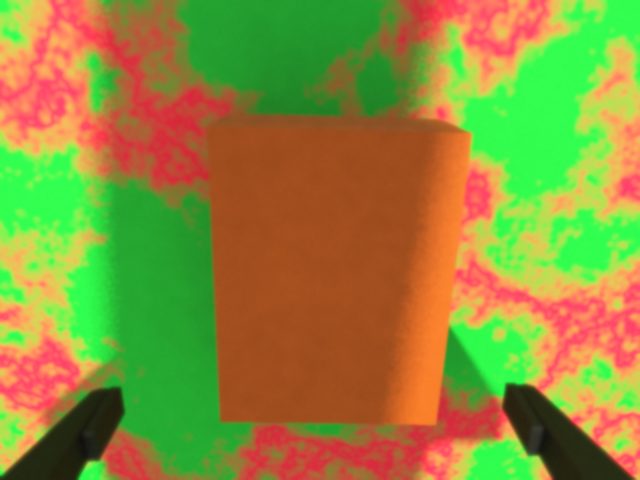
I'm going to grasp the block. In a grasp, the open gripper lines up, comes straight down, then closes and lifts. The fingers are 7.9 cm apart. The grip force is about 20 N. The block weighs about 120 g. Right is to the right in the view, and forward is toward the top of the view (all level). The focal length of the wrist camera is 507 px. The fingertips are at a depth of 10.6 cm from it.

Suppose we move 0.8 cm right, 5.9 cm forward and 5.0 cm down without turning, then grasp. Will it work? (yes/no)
no

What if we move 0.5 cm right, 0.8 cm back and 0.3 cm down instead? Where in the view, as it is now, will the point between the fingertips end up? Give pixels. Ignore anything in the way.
(339, 421)

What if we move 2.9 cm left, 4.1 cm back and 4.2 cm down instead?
(220, 422)

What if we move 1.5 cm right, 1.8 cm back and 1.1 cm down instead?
(378, 430)

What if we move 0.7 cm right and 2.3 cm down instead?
(339, 338)
